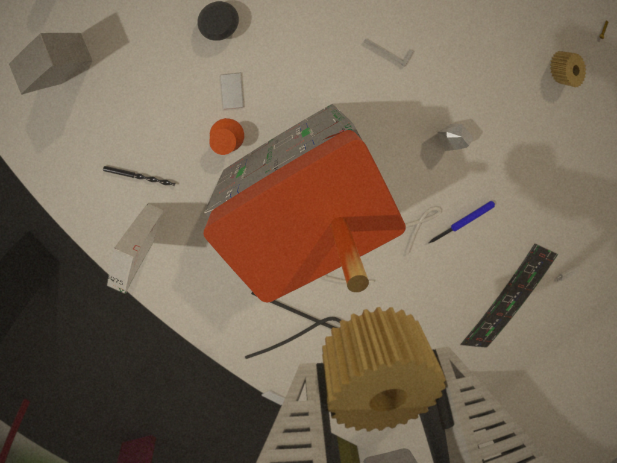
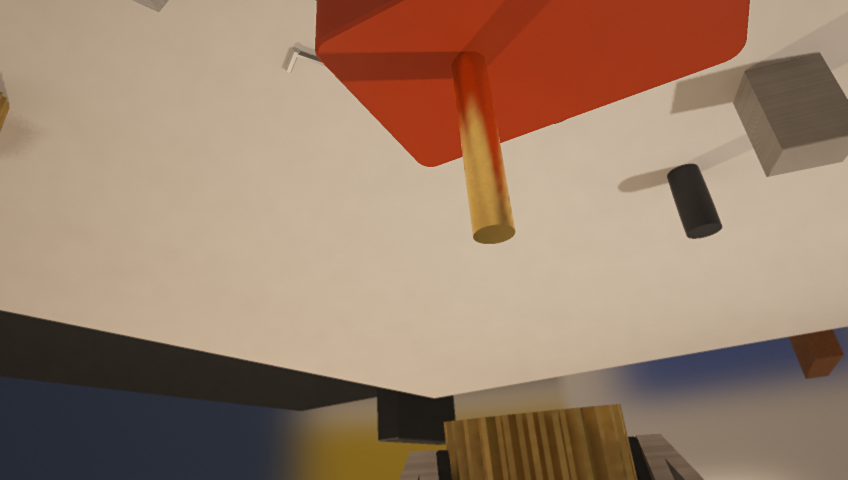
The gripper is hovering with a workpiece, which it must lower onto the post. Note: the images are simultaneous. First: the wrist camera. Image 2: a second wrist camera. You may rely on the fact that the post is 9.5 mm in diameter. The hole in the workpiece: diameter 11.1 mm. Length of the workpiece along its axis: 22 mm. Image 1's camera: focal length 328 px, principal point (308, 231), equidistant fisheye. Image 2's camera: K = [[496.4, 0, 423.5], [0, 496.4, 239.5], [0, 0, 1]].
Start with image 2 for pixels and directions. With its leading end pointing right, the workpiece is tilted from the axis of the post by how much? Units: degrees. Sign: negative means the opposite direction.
0
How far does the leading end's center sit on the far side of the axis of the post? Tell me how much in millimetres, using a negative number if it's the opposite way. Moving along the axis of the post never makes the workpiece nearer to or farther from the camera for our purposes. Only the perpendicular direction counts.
4.3
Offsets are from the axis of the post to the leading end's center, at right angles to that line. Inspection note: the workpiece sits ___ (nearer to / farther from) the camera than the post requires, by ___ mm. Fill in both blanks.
Farther from, 4.3 mm
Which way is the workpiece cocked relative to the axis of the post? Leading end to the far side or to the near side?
near side
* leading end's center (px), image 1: (373, 347)
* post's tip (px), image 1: (358, 283)
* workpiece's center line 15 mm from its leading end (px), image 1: (383, 381)
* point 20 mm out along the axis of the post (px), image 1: (368, 317)
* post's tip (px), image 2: (494, 234)
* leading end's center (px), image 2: (529, 413)
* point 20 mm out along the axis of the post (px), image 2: (506, 320)
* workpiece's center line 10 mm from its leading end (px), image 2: (538, 469)
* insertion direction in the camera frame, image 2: [-0.07, -0.89, 0.45]
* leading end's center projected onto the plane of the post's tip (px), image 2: (502, 241)
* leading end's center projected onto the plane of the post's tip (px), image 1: (352, 277)
